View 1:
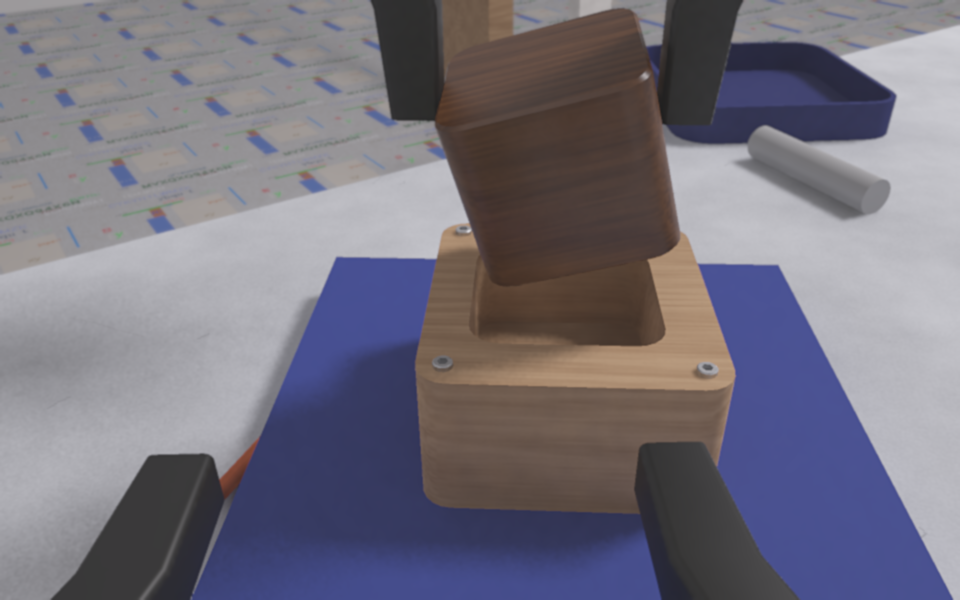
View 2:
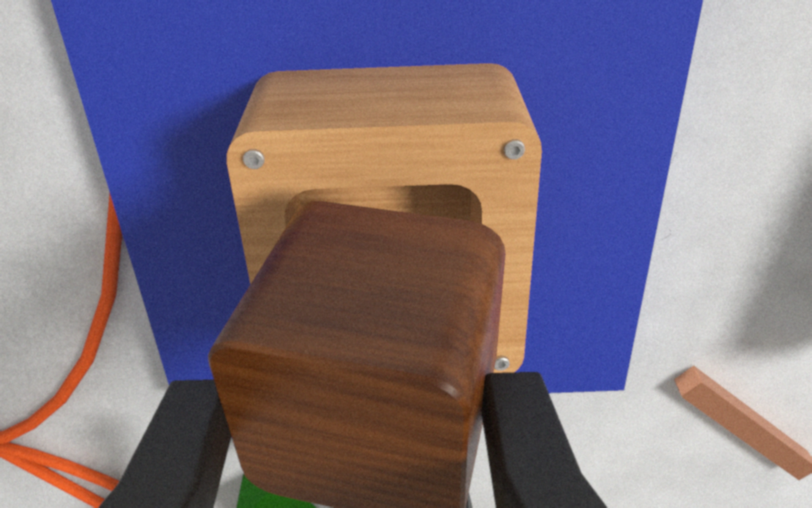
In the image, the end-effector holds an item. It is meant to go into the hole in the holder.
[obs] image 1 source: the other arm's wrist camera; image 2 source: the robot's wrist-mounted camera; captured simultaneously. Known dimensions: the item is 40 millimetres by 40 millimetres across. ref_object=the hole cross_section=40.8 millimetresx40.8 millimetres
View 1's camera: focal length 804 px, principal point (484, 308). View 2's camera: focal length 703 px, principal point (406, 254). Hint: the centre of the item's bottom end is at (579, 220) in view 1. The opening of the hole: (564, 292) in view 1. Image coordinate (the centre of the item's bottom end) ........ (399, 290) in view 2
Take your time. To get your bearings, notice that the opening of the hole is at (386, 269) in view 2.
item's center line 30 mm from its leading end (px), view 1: (547, 94)
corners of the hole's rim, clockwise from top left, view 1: (478, 246), (646, 249), (670, 347), (466, 342)
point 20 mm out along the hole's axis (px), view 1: (568, 210)
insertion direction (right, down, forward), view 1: [0.01, 0.84, 0.54]
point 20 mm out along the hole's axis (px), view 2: (386, 329)
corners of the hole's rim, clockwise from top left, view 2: (280, 190), (483, 182), (477, 337), (303, 343)
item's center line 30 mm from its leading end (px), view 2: (353, 413)
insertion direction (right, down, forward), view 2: [-0.02, -0.56, 0.83]
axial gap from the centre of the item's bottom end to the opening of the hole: 15 mm
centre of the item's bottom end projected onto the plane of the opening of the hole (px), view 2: (398, 248)
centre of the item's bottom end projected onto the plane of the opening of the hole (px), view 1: (576, 280)

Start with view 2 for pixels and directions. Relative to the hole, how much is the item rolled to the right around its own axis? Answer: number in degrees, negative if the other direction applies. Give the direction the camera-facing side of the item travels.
1

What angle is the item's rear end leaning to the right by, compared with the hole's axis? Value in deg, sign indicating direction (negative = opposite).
-16

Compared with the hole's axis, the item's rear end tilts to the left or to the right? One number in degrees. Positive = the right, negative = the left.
-16

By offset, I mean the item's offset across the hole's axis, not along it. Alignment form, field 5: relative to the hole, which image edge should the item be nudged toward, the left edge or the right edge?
Left edge

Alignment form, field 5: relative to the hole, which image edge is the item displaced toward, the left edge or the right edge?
Right edge

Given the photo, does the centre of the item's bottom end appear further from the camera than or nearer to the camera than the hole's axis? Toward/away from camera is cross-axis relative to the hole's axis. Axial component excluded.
nearer

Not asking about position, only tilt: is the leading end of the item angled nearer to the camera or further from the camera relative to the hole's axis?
nearer

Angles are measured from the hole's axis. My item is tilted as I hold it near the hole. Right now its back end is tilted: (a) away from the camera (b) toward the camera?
a
